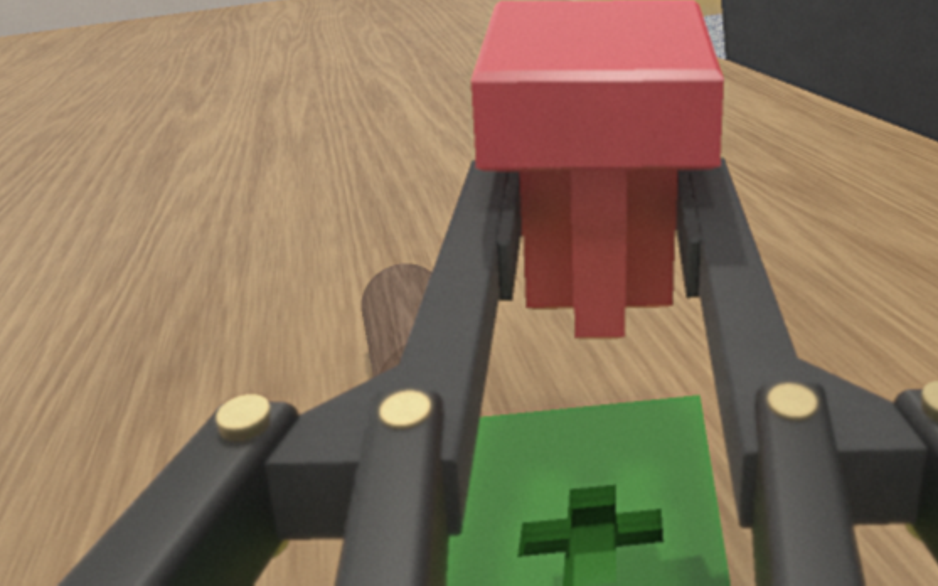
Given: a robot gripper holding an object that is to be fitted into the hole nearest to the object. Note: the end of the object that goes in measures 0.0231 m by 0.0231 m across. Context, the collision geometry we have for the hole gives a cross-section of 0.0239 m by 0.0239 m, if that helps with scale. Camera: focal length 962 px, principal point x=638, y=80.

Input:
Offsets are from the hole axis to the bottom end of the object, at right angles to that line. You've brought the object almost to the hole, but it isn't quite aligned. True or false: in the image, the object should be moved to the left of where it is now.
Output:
True
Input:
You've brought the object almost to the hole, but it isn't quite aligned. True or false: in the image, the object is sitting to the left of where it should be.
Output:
False
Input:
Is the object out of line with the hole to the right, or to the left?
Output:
right
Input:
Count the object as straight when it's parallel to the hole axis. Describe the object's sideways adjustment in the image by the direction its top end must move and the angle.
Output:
Left, 5°
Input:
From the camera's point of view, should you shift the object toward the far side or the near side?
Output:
The near side
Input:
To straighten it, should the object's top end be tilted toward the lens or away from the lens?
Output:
Away from the lens, 10 degrees.
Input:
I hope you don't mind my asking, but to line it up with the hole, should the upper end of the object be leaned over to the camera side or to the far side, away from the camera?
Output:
Far side
